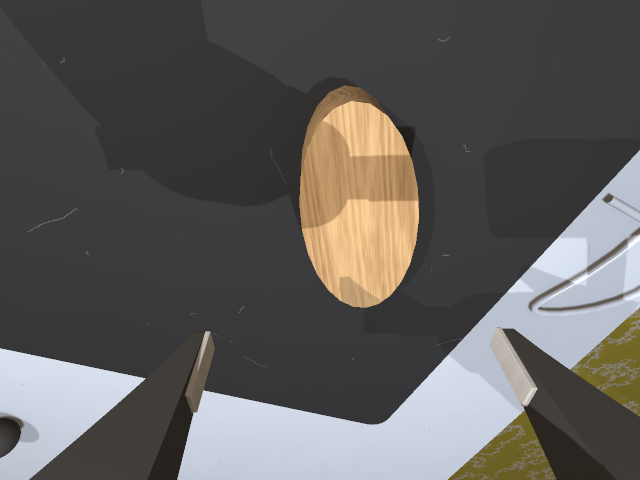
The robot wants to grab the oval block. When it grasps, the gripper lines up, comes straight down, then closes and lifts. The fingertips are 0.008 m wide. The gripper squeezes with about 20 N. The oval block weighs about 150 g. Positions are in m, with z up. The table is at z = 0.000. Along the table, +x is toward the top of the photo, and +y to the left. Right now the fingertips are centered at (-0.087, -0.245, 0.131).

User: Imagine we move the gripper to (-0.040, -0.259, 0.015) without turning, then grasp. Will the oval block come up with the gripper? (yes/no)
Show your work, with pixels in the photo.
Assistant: Open fingertips: (276, 99) and (446, 99)
Their height above the table: 0.015 m
Way in: clear.
The fingers overlap it by 0.022 m from their tips.
They only catch its edge, so the first finger pushes it aside.
Answer: no
